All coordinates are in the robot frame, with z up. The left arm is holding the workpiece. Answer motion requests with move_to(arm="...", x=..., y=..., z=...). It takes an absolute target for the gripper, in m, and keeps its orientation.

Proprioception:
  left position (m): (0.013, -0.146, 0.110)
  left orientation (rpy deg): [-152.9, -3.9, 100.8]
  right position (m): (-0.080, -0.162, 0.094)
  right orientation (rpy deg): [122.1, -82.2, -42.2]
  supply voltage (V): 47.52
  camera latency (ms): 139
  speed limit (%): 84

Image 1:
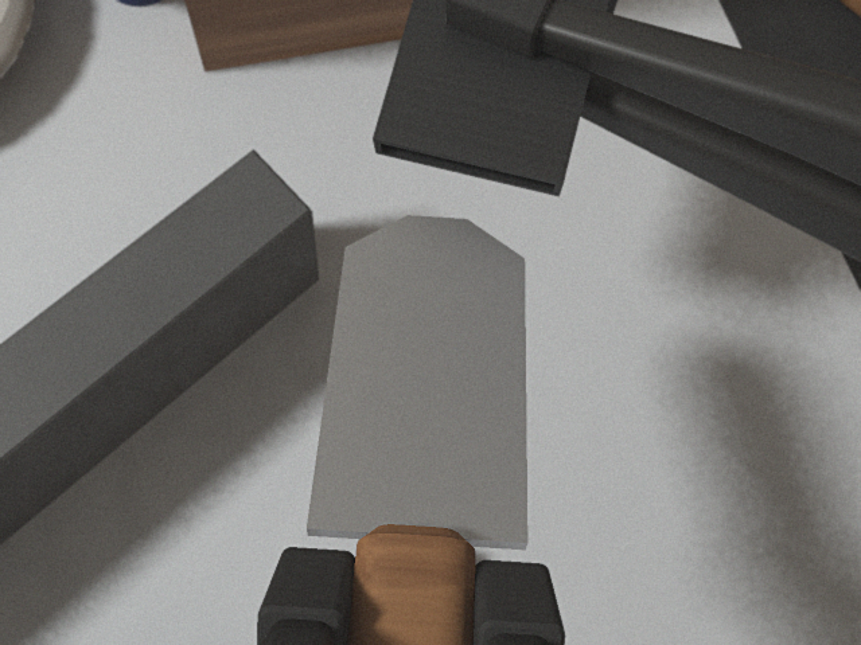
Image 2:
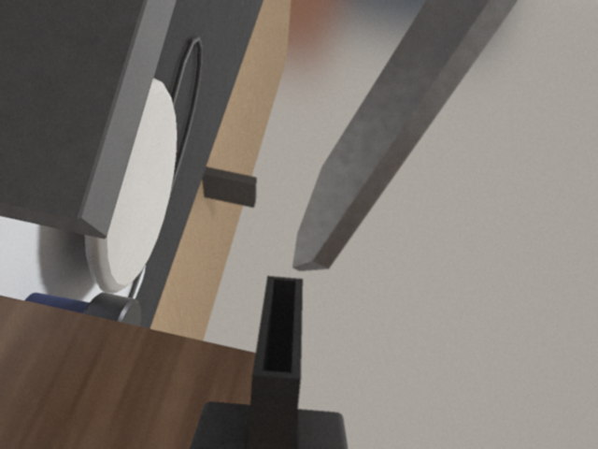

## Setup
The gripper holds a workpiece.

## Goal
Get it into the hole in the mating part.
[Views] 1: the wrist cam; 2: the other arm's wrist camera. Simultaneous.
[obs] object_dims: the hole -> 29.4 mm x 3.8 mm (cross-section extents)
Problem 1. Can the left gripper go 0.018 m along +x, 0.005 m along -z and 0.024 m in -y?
move_to(arm="left", x=0.031, y=-0.170, z=0.105)
